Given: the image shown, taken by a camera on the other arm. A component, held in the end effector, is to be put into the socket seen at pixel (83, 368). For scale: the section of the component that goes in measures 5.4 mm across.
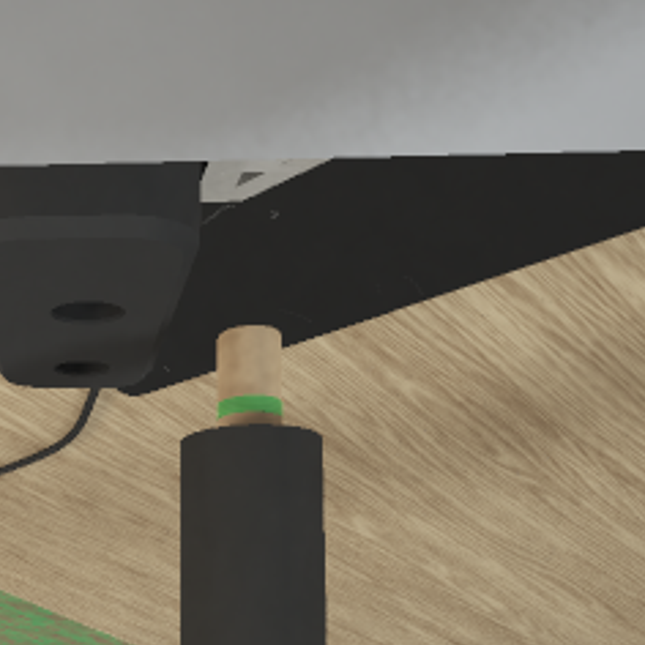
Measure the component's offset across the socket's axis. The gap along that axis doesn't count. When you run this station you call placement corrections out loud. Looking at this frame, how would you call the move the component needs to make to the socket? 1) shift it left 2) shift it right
1
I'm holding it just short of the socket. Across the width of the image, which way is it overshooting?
To the right.
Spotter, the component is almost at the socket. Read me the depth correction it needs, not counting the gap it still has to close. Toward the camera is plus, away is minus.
-18.8 mm
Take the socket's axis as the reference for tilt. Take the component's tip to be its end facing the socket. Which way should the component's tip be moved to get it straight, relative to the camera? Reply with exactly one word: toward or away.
toward
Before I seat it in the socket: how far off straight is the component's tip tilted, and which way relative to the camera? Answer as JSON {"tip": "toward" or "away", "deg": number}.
{"tip": "away", "deg": 4}
